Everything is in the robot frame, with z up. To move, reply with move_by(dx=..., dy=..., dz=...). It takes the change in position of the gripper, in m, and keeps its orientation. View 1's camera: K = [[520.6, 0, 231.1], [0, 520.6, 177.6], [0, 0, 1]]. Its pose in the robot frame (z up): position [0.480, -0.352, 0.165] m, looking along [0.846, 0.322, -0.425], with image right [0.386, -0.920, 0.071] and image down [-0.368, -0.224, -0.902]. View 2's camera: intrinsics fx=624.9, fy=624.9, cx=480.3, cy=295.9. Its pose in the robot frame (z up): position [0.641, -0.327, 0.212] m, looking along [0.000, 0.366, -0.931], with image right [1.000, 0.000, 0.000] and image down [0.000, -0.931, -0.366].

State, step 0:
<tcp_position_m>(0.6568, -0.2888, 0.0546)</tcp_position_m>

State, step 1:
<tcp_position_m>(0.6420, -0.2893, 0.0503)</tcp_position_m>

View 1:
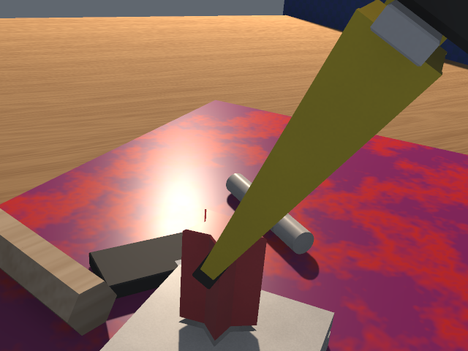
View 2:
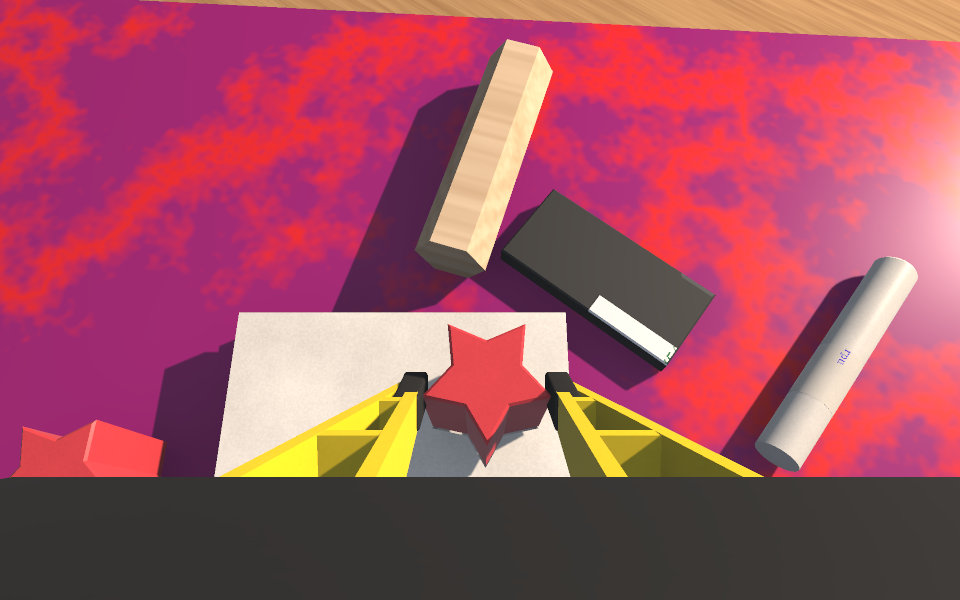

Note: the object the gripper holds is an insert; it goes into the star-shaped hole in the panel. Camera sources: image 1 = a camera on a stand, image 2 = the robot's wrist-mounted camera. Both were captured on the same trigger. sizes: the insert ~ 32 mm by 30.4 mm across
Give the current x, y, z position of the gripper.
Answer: (0.6420, -0.2893, 0.0503)
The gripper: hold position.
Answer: move_by(dx=0.0000, dy=0.0000, dz=0.0000)
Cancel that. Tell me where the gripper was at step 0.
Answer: (0.6568, -0.2888, 0.0546)
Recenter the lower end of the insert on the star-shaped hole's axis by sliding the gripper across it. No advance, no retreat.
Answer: move_by(dx=-0.0001, dy=0.0000, dz=0.0000)
